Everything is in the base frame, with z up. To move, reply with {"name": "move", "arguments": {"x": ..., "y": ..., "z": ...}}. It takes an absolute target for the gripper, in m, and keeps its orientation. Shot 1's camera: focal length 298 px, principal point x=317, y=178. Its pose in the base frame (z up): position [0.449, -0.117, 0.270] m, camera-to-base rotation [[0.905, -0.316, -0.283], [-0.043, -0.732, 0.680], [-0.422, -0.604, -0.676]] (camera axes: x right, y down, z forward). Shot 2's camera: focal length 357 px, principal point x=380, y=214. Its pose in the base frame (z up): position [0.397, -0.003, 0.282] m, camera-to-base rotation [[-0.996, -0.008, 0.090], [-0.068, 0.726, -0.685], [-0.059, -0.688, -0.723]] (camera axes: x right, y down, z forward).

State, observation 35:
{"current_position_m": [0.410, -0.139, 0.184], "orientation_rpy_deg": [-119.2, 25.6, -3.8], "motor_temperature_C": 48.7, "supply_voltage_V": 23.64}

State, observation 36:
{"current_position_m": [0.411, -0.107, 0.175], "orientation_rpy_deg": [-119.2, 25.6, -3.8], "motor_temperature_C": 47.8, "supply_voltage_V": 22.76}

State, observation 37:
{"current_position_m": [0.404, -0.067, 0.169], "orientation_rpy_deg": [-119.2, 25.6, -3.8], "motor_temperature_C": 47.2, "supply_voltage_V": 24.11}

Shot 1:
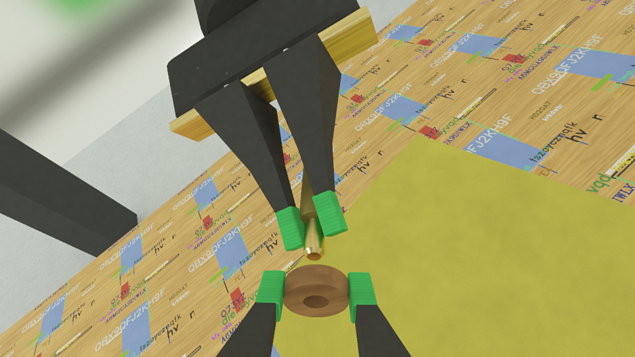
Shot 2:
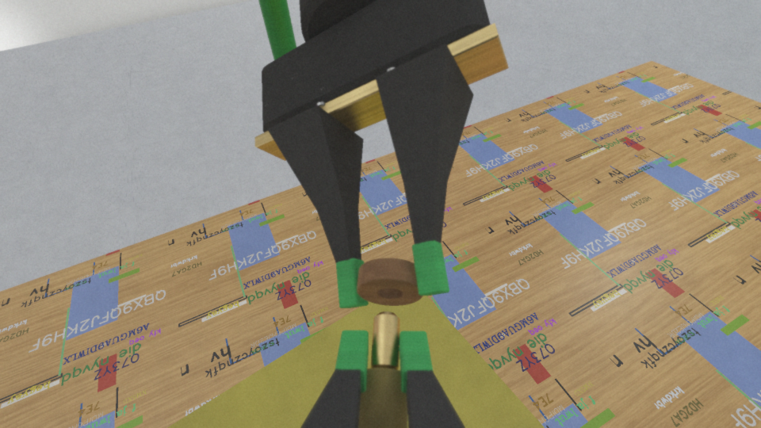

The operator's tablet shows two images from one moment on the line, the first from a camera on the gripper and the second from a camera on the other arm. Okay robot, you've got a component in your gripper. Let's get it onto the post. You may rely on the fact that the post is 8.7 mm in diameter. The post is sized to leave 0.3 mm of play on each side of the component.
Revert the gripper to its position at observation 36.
{"name": "move", "arguments": {"x": 0.411, "y": -0.107, "z": 0.175}}
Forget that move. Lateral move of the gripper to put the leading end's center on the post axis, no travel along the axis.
{"name": "move", "arguments": {"x": 0.404, "y": -0.067, "z": 0.173}}
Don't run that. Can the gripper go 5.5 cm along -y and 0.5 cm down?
{"name": "move", "arguments": {"x": 0.404, "y": -0.122, "z": 0.164}}
